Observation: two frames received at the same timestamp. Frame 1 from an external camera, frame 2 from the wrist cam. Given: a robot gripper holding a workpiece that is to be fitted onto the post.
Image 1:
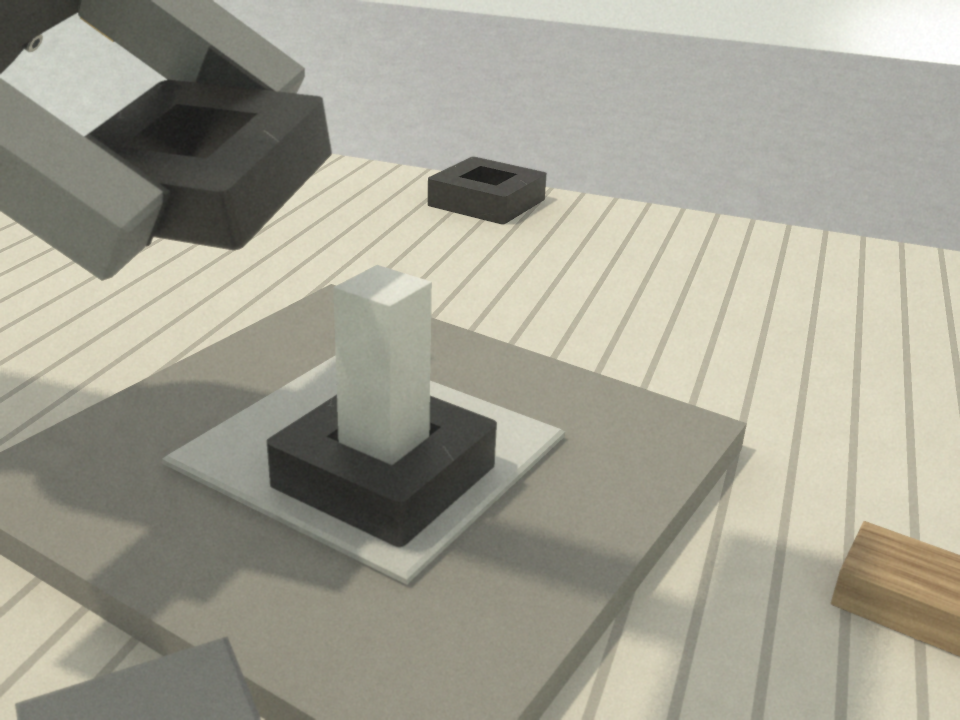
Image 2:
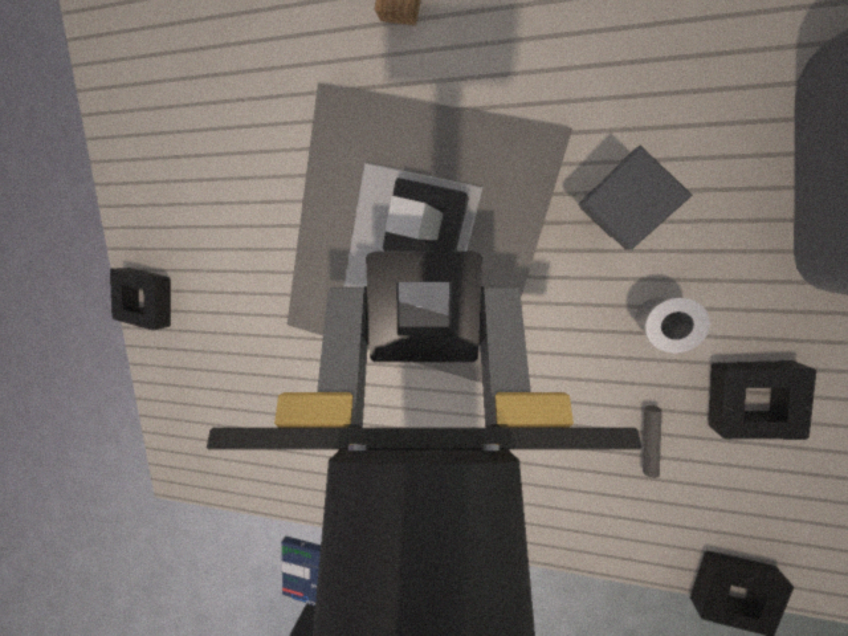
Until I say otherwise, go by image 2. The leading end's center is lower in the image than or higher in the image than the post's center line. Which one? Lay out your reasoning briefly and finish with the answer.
Leading end at [423, 302], post at [404, 217]
Gap along the axis ≈ 20.2 mm
Pushed straight on, it lands at [433, 295]
Its miss has a component of 77.2 px toward the bottom of the picture
Scale that way ≈ 2.39 px/mm
Offset = 77.2 / 2.39 = 32.3 mm
Answer: lower

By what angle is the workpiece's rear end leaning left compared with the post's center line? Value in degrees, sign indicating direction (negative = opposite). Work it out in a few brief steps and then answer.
Leading end at [423, 302]
10 mm back along its center line: [423, 308]
If it were straight, that would be at [418, 307]
The difference has a component of 5.8 px right
At about 2.82 px/mm, that's 5.8 / 2.82 = 2.1 mm
Its rear end leans asin(2.1 / 10) = 12° that way, so its leading end points left
Answer: -12

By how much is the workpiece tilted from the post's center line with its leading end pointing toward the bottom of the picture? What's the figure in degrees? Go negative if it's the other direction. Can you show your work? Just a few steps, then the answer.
Leading end at [423, 302]
10 mm back along its center line: [423, 308]
If it were straight, that would be at [418, 307]
The difference has a component of 0.8 px toward the bottom of the picture
At about 2.84 px/mm, that's 0.8 / 2.84 = 0.3 mm
Its rear end leans asin(0.3 / 10) = 2° that way, so its leading end points toward the top of the picture
Answer: -2

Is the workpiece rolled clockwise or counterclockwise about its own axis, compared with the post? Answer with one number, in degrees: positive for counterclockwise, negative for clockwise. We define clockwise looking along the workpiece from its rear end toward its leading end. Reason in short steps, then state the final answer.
Across its leading end, its midline runs from [373, 302] to [474, 302]
Matched to the post, that would run from [373, 291] to [473, 313]
So it's rolled about 13° counterclockwise
Answer: 13

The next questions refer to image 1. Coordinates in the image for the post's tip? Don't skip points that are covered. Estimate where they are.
[383, 284]

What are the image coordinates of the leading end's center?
[205, 186]

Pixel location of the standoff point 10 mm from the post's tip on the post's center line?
[382, 239]

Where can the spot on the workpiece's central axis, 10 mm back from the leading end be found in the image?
[193, 140]

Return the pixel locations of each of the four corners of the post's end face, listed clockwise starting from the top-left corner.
[333, 287], [377, 264], [431, 281], [389, 306]

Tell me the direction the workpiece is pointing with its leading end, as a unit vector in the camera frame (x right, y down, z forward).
[0.06, 0.77, 0.64]

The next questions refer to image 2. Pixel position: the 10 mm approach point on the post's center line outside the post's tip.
[398, 215]

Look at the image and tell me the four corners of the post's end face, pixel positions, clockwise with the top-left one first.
[391, 195], [425, 203], [417, 238], [385, 231]

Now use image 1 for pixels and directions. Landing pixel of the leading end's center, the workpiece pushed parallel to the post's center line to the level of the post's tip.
[215, 280]

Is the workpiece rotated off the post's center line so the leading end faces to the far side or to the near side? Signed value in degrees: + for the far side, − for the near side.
10

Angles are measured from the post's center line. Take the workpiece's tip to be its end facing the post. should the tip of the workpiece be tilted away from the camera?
no
